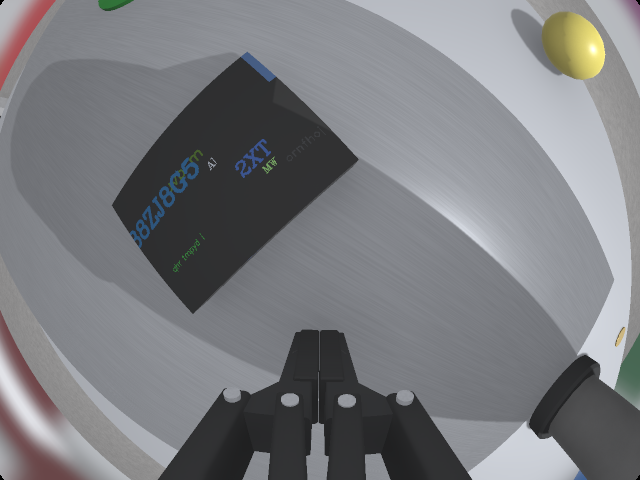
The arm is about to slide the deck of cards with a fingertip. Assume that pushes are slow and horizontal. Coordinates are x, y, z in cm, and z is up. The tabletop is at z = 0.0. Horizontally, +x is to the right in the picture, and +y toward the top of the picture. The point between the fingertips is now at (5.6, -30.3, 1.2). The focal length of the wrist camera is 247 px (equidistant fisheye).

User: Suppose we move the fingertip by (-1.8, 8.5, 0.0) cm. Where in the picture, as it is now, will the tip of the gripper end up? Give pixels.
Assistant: (269, 133)

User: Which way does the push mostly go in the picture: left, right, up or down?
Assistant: up

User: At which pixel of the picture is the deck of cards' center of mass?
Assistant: (218, 182)

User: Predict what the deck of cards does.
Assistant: It slides, and turns counterclockwise by about 40° (seen from above).

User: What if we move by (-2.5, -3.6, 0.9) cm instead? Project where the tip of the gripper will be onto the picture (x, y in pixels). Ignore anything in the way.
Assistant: (265, 420)

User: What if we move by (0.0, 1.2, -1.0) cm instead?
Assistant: (319, 317)
